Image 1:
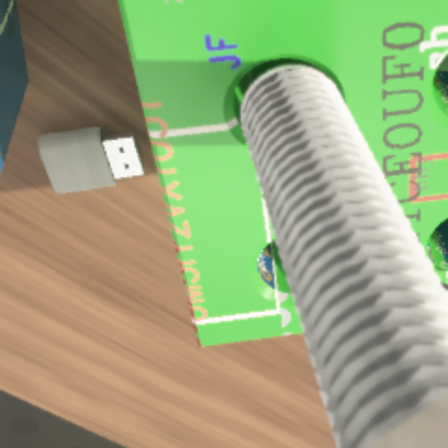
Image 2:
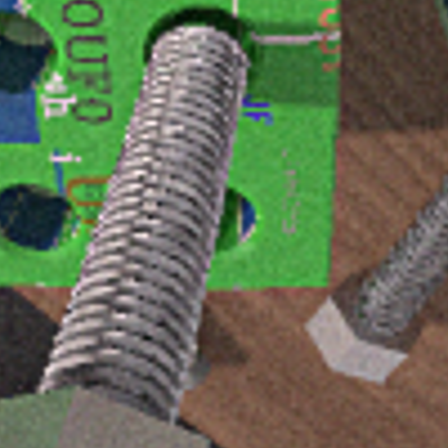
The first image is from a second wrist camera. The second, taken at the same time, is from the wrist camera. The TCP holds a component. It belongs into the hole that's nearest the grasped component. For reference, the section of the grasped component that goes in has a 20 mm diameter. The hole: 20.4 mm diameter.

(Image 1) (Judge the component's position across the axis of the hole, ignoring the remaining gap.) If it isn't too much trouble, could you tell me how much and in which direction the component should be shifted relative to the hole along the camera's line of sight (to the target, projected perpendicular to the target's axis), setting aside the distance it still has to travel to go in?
0.8 mm away from the camera
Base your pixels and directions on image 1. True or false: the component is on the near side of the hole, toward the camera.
True
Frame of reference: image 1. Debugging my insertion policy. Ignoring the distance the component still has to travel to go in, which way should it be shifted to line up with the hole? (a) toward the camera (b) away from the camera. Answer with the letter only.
b
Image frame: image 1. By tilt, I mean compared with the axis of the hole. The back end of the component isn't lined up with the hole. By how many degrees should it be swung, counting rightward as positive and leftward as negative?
-6°
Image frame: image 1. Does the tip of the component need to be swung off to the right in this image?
Yes.
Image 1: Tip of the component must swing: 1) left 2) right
2
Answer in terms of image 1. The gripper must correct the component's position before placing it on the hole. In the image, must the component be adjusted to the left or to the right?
To the left
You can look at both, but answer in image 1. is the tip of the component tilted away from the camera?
yes
